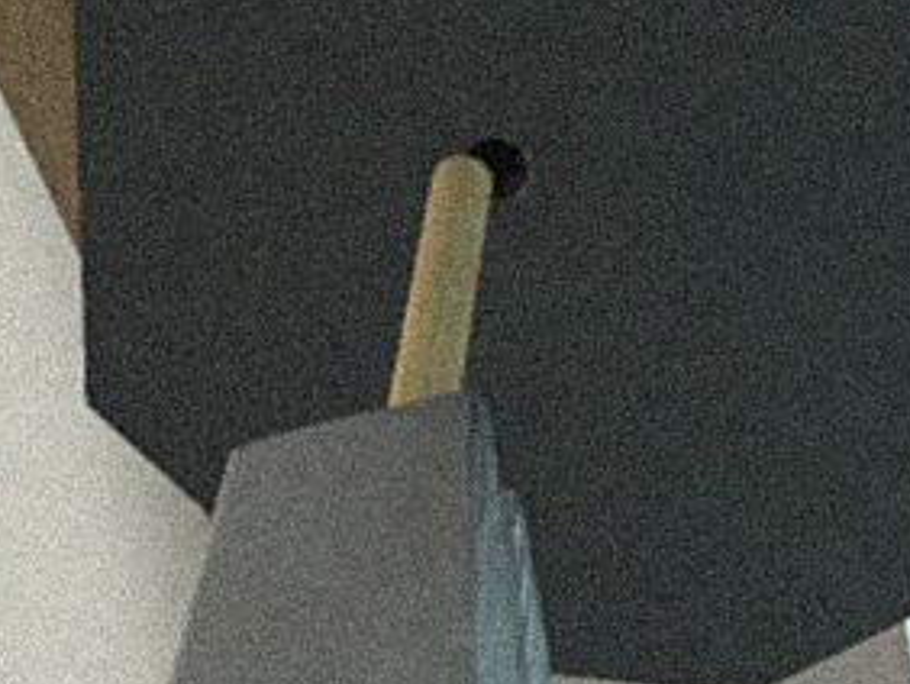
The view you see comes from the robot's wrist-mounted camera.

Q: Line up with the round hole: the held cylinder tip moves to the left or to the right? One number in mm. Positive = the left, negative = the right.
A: -2.4
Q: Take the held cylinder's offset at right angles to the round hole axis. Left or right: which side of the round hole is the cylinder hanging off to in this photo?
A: left
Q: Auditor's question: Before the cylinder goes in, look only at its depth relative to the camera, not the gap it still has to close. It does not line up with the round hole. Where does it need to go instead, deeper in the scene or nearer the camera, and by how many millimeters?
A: Deeper in the scene, 2.2 mm
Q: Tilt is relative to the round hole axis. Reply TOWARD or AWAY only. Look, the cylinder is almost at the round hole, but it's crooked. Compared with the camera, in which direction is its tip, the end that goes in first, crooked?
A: TOWARD
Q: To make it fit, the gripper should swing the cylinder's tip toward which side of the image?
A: Left
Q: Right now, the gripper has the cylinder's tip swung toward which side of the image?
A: Right
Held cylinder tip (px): (462, 181)
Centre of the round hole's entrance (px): (493, 172)
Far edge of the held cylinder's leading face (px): (461, 206)
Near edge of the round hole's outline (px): (494, 140)
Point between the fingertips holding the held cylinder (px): (380, 477)
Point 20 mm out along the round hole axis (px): (489, 312)
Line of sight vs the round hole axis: 29 deg
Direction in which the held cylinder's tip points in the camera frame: [0.12, -0.69, 0.71]
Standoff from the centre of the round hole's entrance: 5.5 mm
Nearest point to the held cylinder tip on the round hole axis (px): (492, 208)
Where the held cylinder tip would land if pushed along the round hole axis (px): (464, 146)
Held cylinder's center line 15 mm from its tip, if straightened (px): (456, 288)
